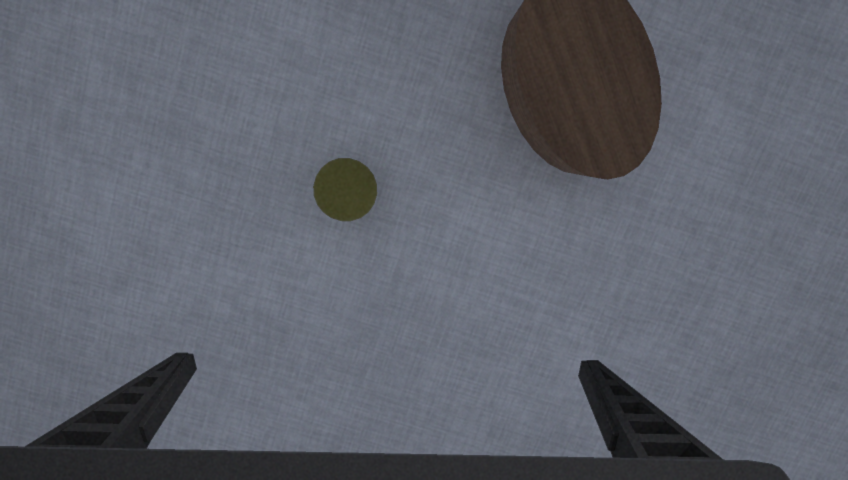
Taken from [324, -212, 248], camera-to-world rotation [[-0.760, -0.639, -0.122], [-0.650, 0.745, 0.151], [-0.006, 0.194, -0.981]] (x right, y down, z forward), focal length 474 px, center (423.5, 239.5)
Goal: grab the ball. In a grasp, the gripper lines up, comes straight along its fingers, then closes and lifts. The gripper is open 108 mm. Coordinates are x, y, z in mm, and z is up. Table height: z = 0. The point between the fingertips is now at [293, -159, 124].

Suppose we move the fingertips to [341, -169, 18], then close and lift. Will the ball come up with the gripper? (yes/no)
yes

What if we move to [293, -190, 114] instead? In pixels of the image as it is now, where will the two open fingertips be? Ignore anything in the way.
[274, 269] and [644, 276]

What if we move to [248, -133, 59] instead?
[318, 397] and [565, 402]

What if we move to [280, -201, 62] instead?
[358, 235] and [628, 240]

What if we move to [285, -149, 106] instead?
[227, 370] and [559, 376]
